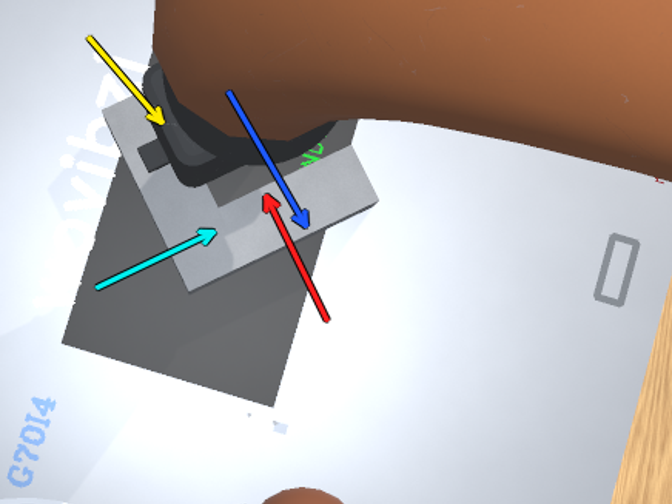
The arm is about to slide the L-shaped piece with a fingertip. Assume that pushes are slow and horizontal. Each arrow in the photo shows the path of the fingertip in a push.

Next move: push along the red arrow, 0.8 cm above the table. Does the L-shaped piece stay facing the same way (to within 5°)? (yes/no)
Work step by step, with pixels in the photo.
The push goes from [326, 319] to [266, 196].
In the photo, it goes mostly up.
The center of mass is at [225, 197].
The push's line passes right of the center of mass.
Pushing up, right of the center of mass, turns it counterclockwise.
Answer: no
